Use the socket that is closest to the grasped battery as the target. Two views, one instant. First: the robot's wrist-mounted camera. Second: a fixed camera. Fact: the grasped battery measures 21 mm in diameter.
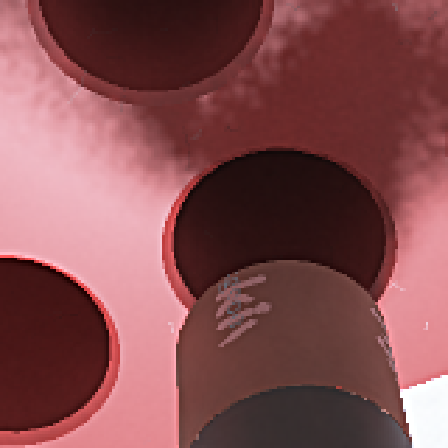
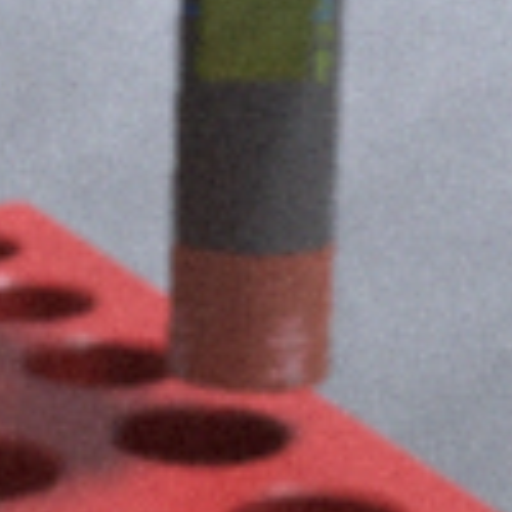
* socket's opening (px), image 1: (279, 249)
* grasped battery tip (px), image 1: (282, 348)
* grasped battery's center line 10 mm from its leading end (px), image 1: (291, 420)
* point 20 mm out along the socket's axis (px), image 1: (285, 382)
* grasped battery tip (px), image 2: (247, 373)
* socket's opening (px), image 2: (200, 433)
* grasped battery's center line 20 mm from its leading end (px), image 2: (253, 220)
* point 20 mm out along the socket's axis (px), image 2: (206, 284)
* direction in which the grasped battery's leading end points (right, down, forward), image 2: [-0.04, 0.99, 0.11]
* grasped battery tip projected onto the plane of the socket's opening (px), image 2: (245, 434)
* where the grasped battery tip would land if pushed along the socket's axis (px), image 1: (280, 296)

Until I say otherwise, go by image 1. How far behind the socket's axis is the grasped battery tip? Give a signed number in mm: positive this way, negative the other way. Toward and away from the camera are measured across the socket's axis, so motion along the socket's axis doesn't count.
5.7

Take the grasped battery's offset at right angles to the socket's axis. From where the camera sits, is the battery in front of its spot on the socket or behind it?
behind

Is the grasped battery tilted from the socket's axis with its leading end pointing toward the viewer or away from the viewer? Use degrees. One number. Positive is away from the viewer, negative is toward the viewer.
0
